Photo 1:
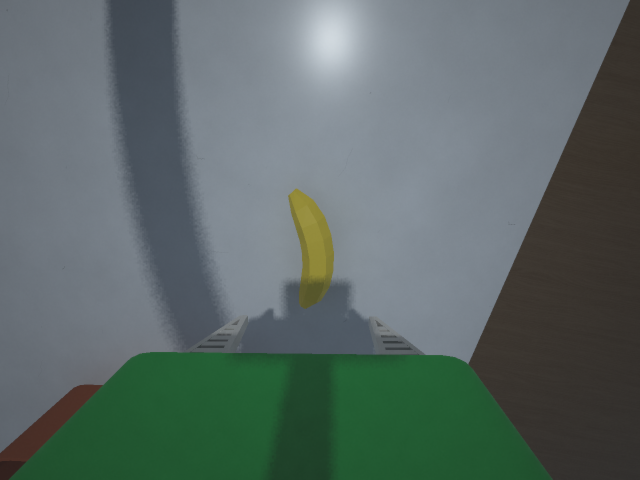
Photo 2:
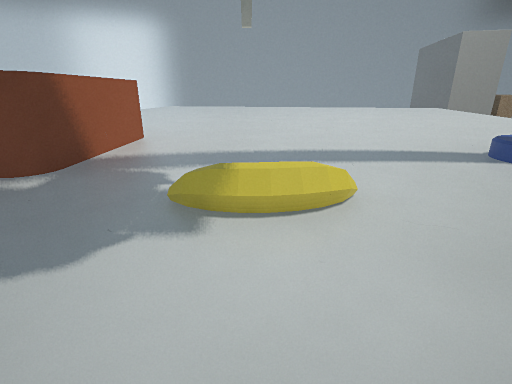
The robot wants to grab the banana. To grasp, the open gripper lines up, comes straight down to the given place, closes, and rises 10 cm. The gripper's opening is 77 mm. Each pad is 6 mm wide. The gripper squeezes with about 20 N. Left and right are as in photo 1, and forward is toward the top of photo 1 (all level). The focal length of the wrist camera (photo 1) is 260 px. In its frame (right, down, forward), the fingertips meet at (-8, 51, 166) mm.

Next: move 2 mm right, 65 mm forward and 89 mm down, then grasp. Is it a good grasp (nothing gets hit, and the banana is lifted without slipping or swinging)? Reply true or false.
false

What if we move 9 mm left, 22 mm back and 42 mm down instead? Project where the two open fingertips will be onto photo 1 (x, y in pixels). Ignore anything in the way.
(253, 312) and (347, 313)

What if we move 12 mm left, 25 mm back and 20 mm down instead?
(241, 334) and (345, 335)

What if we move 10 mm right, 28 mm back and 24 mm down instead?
(273, 334) and (375, 335)

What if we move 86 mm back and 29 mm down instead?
(265, 389) and (357, 390)
